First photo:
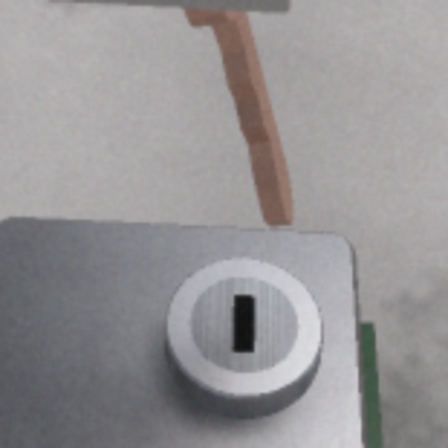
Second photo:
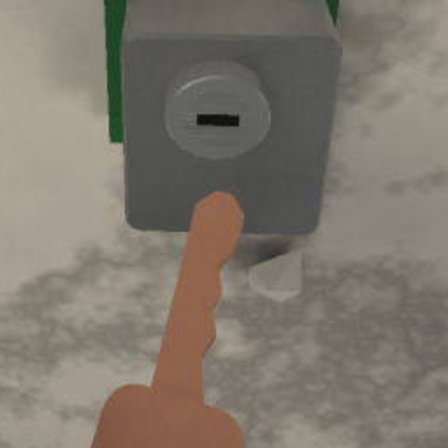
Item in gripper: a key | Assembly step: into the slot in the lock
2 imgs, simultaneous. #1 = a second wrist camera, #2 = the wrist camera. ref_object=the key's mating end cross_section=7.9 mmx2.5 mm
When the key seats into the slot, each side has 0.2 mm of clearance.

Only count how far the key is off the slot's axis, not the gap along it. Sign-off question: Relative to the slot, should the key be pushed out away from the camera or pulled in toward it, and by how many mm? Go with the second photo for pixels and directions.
Out away from the camera, 3.6 mm

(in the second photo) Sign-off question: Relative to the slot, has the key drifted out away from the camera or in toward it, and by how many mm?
In toward the camera, 3.6 mm

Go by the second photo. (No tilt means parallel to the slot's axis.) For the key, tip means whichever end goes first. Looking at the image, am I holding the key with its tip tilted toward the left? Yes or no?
No

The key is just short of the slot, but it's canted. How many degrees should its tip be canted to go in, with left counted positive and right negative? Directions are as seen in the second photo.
+15°

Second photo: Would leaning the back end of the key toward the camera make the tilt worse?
No

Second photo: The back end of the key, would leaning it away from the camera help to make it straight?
No
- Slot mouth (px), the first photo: (244, 323)
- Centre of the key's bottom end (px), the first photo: (282, 218)
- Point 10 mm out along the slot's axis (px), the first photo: (246, 280)
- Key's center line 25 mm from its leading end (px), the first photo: (231, 32)
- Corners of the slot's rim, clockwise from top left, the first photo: (233, 294), (255, 295), (254, 353), (231, 351)
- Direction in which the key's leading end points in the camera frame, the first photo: [0.26, 0.83, 0.49]
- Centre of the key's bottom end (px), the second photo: (224, 196)
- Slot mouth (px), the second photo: (217, 120)
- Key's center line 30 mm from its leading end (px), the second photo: (178, 403)
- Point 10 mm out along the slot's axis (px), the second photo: (220, 156)
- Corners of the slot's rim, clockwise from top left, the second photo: (196, 113), (239, 114), (239, 126), (196, 125)
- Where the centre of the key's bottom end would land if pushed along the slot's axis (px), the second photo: (218, 105)
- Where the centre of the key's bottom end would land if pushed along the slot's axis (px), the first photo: (272, 324)
